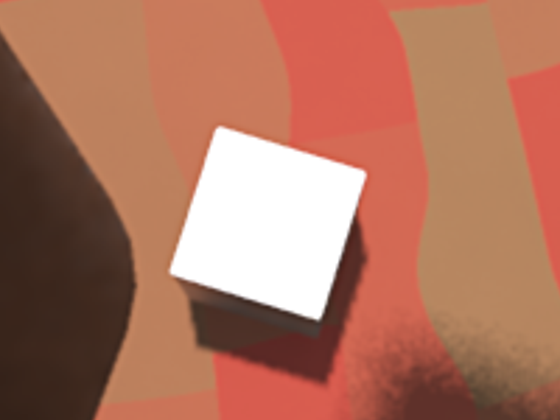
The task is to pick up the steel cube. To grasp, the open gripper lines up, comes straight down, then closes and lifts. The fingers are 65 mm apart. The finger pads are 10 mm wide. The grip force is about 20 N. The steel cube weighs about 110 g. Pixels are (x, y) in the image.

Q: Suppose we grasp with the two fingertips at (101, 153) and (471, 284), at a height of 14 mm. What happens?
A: It's held firmly, and lifts cleanly.
